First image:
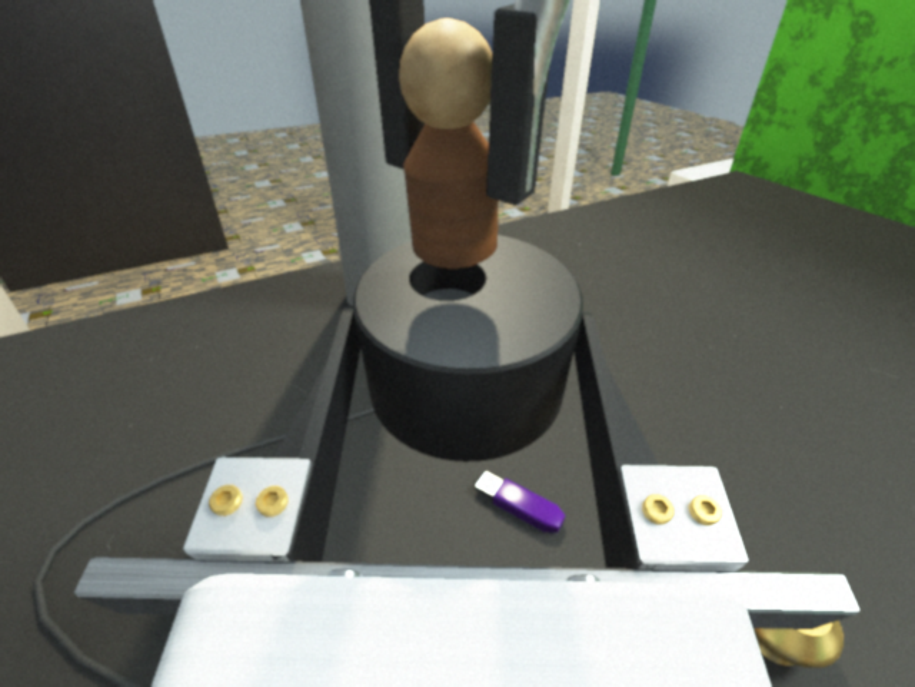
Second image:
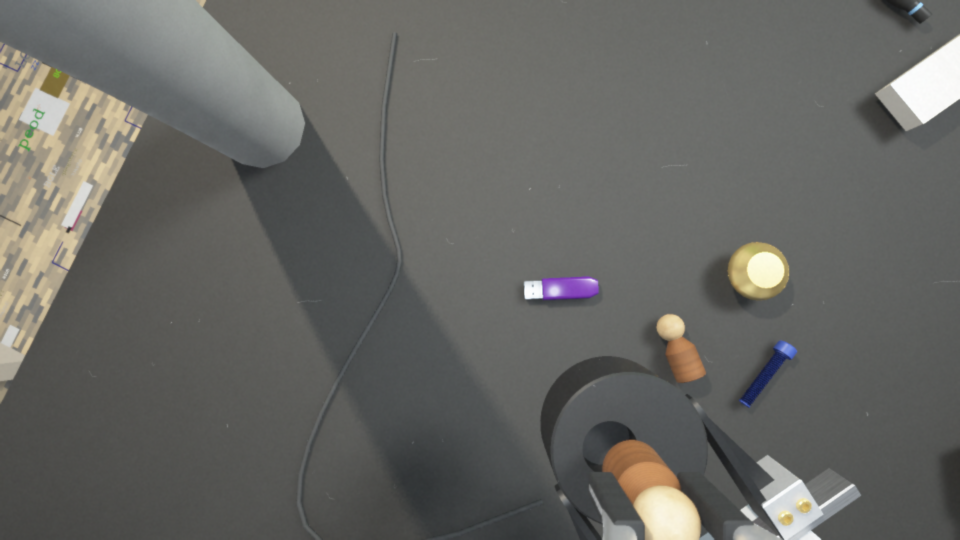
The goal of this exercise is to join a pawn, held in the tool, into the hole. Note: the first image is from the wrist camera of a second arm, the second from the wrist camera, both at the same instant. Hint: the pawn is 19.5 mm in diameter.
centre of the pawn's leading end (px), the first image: (454, 246)
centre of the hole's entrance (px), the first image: (447, 277)
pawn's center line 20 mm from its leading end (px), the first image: (451, 158)
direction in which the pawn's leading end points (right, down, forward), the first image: [0.03, 0.74, 0.67]
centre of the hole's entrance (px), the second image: (610, 448)
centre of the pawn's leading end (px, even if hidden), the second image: (631, 468)
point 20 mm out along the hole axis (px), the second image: (626, 471)
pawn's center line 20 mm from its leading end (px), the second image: (649, 496)
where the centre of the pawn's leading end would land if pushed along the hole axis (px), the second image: (622, 455)
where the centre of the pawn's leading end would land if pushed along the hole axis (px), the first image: (455, 287)

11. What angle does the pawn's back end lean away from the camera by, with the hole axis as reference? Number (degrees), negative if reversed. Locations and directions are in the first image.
+1.0

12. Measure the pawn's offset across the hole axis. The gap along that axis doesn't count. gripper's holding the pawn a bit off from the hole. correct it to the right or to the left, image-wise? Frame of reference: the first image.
to the left

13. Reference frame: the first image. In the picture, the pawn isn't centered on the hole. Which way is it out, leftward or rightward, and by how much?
Rightward, 1.8 mm

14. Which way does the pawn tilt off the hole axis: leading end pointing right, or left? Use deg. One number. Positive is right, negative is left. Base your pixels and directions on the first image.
+1.8

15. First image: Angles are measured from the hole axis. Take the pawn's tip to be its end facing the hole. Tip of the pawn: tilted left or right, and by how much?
Right by 1.8°

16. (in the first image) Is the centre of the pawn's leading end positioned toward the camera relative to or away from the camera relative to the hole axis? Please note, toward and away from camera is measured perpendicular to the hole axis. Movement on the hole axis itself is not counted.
toward
